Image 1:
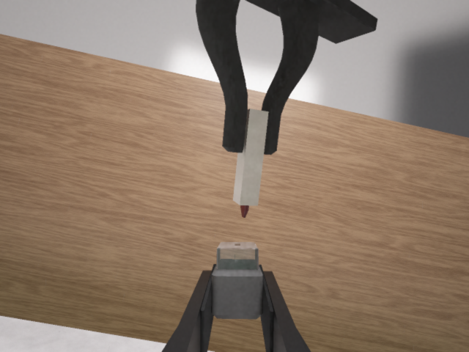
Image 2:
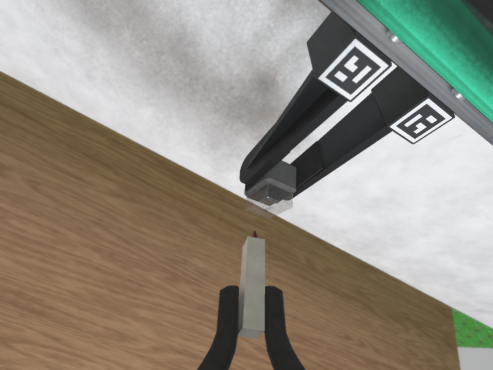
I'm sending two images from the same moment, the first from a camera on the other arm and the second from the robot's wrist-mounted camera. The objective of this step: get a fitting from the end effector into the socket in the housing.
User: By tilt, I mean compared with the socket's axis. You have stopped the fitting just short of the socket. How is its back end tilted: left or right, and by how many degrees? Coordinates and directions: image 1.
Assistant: Right, 6°
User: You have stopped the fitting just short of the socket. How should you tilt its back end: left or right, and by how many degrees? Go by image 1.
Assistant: Left, 6°
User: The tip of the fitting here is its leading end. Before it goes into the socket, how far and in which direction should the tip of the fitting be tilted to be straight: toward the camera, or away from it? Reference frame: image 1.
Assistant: 14° toward the camera
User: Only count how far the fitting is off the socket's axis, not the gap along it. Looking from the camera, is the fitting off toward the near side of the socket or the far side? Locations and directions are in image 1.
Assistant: Far side
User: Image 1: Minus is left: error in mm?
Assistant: 2.4 mm
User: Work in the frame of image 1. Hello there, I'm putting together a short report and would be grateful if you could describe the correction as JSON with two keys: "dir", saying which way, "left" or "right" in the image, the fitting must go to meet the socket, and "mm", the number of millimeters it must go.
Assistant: {"dir": "left", "mm": 2.4}
